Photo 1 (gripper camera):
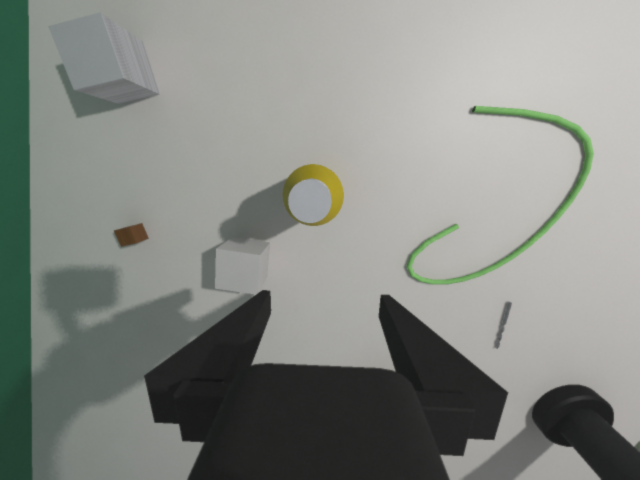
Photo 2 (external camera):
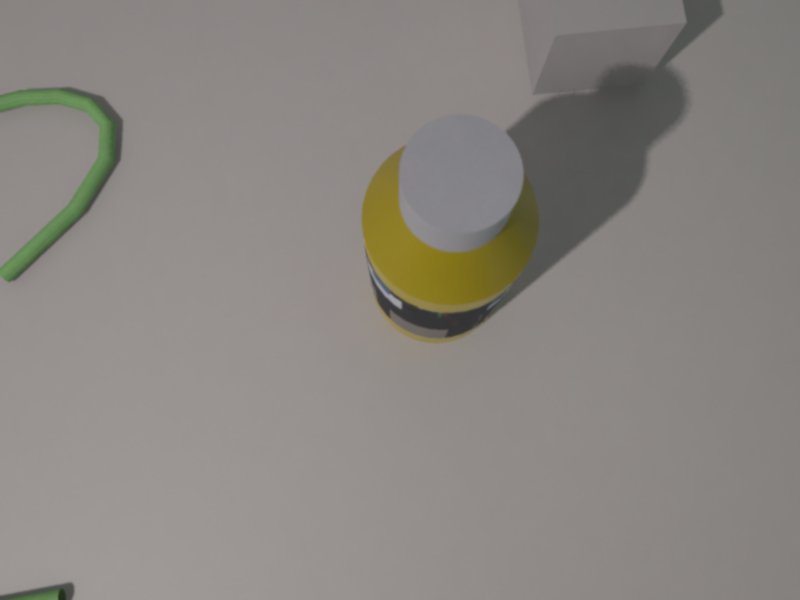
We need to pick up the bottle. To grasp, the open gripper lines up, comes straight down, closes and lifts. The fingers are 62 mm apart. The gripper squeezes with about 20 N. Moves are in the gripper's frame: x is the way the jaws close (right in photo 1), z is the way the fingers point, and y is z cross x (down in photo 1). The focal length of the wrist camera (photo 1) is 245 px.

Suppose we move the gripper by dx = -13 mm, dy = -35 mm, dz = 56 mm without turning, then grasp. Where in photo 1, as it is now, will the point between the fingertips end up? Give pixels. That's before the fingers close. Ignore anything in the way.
(309, 221)

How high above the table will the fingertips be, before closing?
96 mm

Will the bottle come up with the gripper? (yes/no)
no
